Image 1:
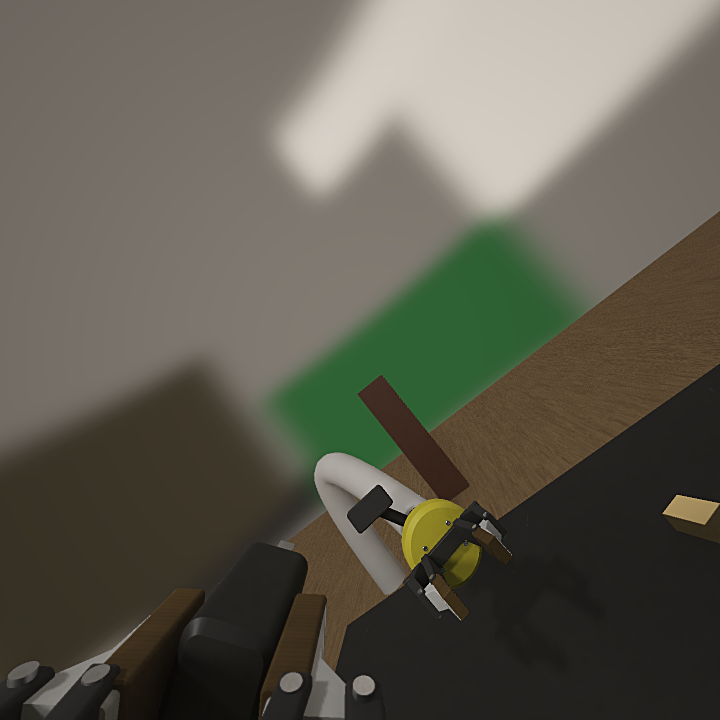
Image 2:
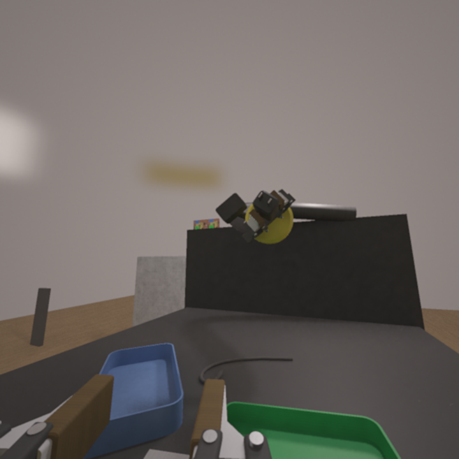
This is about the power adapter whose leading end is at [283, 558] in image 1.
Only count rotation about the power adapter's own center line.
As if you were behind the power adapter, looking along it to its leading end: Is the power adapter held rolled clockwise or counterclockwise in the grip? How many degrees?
Clockwise, 12°
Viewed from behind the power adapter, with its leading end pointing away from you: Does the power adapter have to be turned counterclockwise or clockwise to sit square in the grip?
Counterclockwise
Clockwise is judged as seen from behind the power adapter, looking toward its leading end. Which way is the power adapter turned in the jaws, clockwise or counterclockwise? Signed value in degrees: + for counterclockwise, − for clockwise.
-12
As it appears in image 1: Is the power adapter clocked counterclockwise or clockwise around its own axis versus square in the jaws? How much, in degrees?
Clockwise, 12°
